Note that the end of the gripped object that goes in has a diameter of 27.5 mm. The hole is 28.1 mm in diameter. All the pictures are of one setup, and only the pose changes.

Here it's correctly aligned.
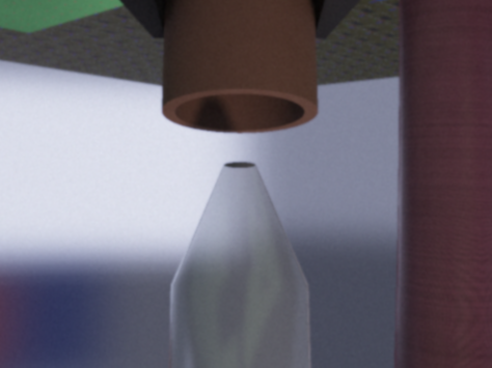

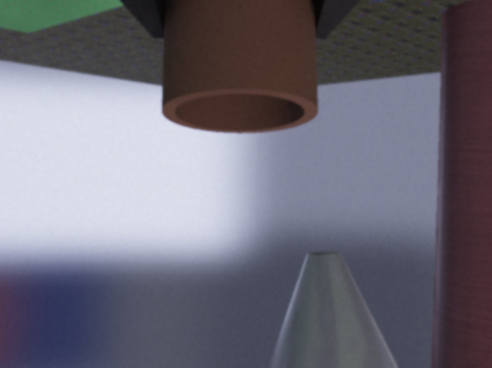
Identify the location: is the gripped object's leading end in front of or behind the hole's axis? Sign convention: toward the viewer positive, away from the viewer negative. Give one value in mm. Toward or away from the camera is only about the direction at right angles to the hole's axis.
-5.0

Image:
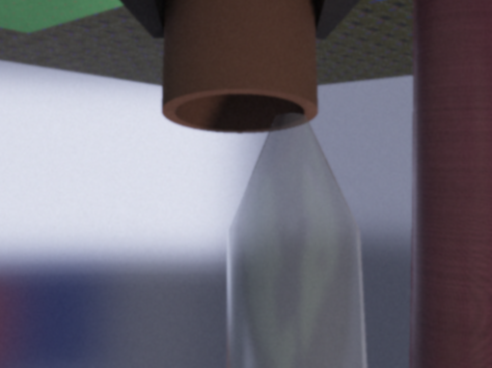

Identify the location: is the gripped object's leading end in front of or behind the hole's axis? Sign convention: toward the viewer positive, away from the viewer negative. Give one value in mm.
-2.8

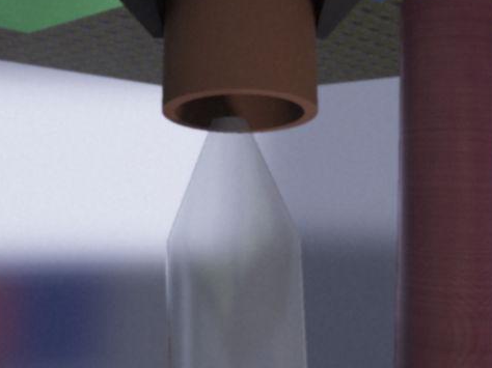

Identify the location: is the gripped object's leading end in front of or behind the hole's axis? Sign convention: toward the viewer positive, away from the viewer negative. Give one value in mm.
2.5

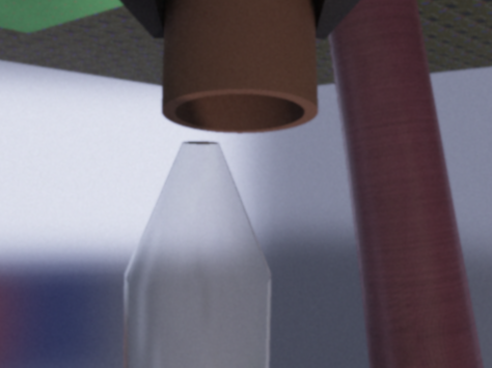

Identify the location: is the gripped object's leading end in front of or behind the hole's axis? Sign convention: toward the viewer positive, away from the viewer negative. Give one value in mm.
16.3

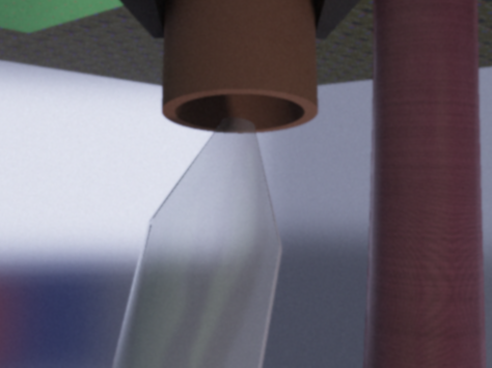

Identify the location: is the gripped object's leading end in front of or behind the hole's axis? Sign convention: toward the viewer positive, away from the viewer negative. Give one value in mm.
0.1

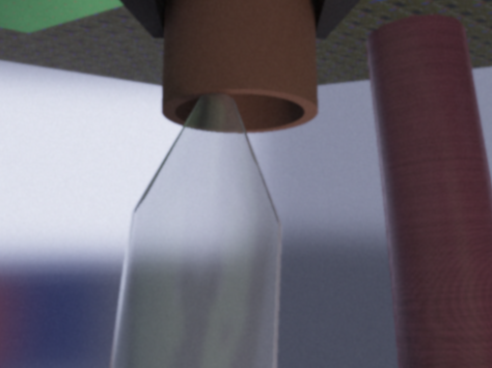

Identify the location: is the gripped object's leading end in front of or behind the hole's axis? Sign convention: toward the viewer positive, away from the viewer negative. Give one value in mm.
11.6

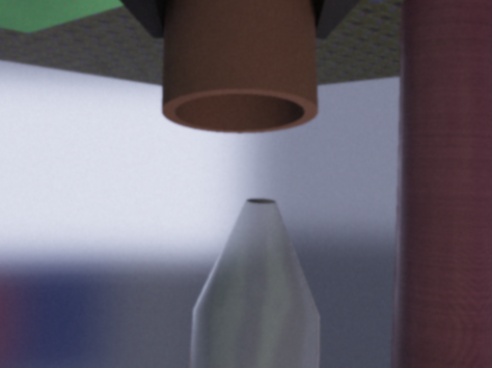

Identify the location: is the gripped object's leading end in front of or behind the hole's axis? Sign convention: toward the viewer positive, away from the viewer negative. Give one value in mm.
-13.8
